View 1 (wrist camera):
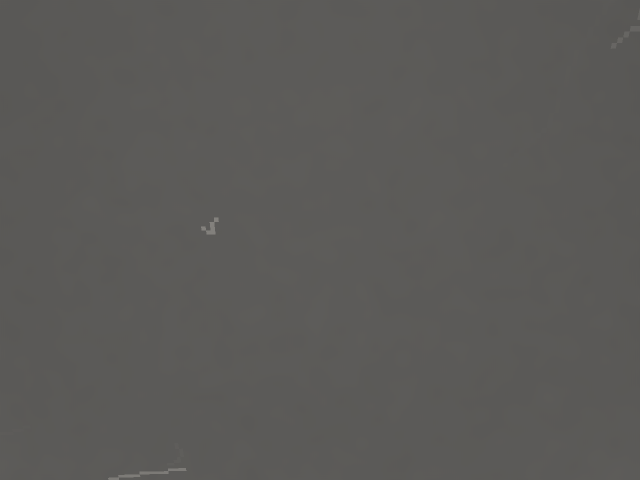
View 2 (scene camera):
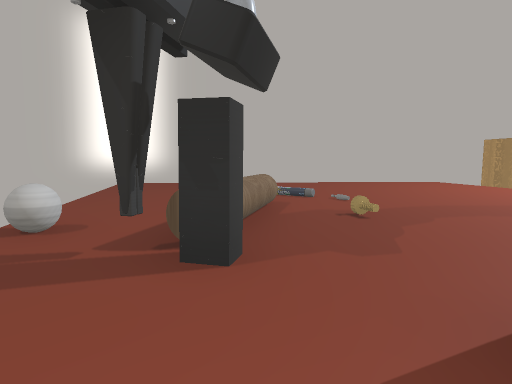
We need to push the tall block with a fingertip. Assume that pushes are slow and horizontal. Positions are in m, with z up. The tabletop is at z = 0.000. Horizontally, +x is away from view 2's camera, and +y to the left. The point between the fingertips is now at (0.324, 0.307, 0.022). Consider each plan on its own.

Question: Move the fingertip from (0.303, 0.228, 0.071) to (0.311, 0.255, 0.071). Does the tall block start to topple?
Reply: Yes

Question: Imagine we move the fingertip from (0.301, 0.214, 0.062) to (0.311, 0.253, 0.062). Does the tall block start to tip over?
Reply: Yes.

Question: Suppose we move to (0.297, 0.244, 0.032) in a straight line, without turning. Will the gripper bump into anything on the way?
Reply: Yes
